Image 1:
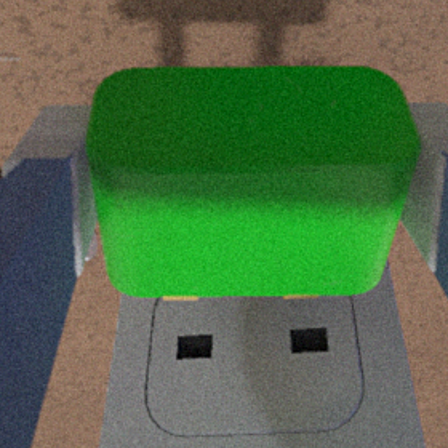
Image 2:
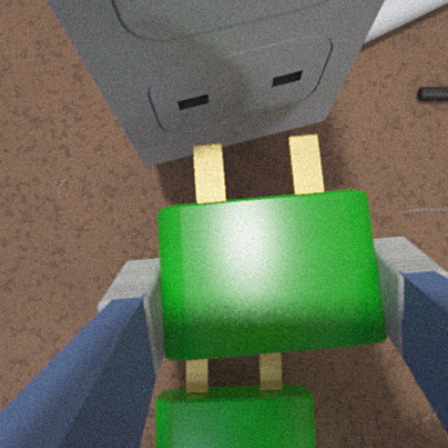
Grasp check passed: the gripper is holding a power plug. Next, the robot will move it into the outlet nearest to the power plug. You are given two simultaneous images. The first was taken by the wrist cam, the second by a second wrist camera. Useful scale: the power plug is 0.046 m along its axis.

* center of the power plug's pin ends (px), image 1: (239, 290)
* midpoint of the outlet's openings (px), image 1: (251, 343)
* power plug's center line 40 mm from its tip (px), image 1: (249, 143)
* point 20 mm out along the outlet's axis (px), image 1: (234, 287)
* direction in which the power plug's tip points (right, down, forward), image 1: [0.00, 0.76, 0.65]
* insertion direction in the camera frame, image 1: [0.18, 0.75, 0.63]
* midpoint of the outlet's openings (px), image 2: (240, 90)
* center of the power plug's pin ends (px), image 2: (254, 141)
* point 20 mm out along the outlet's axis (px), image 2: (265, 172)
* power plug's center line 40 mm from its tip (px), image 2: (271, 317)
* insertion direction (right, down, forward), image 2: [-0.27, -0.95, 0.17]
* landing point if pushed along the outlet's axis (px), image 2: (242, 99)
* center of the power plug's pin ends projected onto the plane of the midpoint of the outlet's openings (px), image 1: (248, 320)

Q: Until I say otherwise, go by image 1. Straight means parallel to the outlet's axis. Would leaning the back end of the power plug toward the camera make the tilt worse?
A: Yes

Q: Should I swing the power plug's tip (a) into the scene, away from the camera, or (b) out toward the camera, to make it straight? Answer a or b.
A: b

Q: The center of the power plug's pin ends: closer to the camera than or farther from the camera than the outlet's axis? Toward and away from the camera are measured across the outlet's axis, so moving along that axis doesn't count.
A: farther

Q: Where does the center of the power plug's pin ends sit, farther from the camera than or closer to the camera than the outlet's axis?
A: farther

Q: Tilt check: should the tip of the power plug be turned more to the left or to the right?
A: right

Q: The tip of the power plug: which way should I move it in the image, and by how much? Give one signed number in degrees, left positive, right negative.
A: -10°

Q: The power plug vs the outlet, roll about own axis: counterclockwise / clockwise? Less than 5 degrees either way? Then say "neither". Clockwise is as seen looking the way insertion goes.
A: neither

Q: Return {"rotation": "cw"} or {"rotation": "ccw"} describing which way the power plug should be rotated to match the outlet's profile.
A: {"rotation": "cw"}
